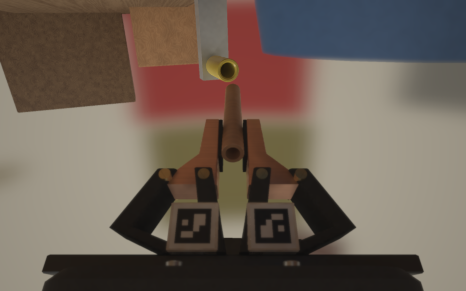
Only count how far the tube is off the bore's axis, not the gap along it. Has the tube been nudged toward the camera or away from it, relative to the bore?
Away from it
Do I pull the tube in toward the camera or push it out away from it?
Pull it in toward the camera, 4.8 mm.
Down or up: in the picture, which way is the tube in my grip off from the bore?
down
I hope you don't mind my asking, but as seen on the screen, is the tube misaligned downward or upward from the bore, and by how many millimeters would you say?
Downward, 10.1 mm
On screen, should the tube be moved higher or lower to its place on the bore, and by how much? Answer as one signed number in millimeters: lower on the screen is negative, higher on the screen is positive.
+10.1 mm
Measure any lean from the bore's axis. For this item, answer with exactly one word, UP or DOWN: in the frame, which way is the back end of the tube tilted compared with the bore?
DOWN
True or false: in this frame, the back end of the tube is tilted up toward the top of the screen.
False
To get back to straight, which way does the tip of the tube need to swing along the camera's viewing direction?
Toward the camera
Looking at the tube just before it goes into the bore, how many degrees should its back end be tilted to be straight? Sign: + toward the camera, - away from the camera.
-12°
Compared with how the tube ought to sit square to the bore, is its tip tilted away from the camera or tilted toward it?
Away from the camera
